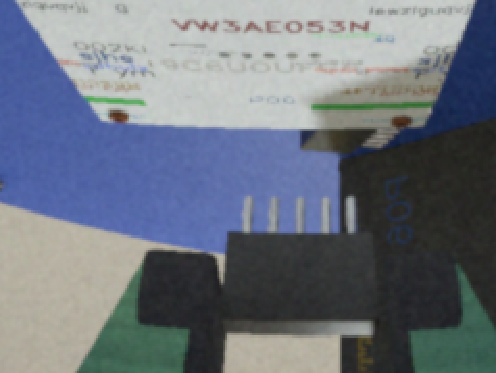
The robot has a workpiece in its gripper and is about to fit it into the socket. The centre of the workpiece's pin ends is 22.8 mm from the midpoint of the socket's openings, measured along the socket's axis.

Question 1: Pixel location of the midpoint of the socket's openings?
(268, 56)

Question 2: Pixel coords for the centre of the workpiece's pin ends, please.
(300, 200)

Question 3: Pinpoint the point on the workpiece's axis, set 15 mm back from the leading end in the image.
(299, 291)

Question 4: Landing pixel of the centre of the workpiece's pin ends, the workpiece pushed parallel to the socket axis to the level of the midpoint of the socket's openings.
(301, 55)

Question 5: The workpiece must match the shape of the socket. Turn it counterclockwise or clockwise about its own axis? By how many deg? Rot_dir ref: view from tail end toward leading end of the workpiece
1° counterclockwise

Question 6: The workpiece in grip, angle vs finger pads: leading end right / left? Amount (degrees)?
0°

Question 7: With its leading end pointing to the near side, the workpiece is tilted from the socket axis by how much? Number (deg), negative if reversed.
-24

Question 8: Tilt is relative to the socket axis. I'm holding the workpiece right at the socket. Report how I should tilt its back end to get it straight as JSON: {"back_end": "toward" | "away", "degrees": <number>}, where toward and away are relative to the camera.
{"back_end": "away", "degrees": 24}
